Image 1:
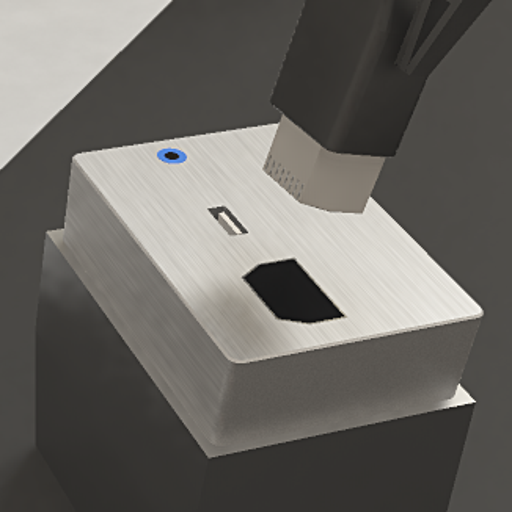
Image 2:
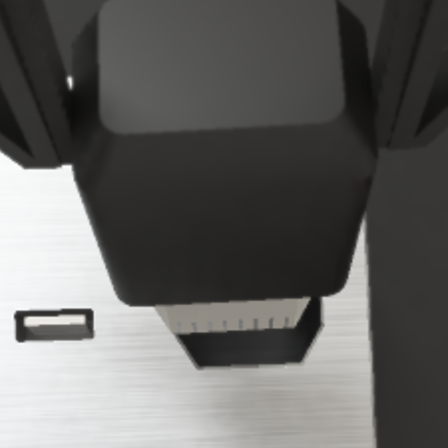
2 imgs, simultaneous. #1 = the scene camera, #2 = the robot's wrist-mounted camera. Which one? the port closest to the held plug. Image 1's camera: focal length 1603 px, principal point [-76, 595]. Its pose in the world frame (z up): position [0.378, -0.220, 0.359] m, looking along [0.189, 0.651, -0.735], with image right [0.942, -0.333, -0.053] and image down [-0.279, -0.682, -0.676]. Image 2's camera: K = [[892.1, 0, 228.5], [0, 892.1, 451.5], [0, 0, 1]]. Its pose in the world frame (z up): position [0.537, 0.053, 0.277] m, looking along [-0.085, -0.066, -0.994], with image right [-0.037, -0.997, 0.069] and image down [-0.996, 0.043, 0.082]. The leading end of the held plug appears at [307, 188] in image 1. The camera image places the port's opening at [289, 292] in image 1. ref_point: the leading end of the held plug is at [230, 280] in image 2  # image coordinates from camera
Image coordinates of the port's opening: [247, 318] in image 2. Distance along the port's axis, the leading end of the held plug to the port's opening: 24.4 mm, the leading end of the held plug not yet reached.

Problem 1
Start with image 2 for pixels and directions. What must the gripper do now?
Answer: Swing the held plug's rear end 5.0 degrees right and 12.5 degrees down in the image, pivoting on its tip. Move the held plug 4.5 mm right and 1.0 mm down in the image. Then push it straight in.
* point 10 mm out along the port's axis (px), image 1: [298, 255]
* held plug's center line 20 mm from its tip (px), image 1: [341, 101]
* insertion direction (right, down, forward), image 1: [-0.04, 0.70, 0.71]
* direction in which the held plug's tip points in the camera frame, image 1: [-0.22, 0.78, 0.59]
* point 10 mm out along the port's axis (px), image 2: [253, 307]
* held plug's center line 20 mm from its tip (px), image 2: [226, 207]
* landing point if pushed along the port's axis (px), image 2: [220, 312]
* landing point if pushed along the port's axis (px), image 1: [285, 281]
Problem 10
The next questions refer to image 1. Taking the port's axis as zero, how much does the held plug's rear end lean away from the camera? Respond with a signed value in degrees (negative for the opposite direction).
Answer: 11.1
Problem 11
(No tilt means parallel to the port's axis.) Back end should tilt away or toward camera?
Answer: toward
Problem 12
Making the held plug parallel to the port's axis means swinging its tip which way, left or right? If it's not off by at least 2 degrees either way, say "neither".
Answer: right
